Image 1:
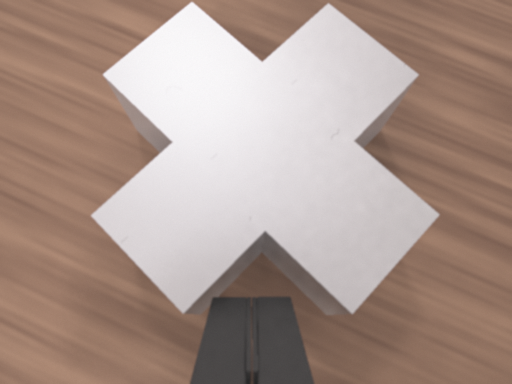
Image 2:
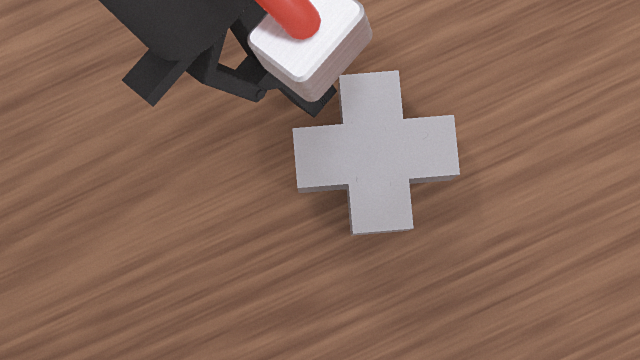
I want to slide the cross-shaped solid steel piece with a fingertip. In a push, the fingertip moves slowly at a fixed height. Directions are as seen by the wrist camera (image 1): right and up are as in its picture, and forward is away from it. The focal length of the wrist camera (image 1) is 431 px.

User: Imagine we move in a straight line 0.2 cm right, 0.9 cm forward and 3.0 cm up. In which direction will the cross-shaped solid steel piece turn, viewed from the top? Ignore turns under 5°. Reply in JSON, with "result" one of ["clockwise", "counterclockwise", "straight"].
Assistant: {"result": "straight"}

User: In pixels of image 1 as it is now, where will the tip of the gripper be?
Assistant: (261, 201)

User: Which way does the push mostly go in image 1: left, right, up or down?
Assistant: up

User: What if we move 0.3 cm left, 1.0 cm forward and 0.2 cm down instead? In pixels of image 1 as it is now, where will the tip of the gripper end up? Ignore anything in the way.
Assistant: (241, 323)

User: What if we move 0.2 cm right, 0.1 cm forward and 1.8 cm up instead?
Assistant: (259, 250)

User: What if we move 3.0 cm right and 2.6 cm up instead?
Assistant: (382, 218)

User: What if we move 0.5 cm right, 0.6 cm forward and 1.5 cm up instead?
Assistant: (271, 260)
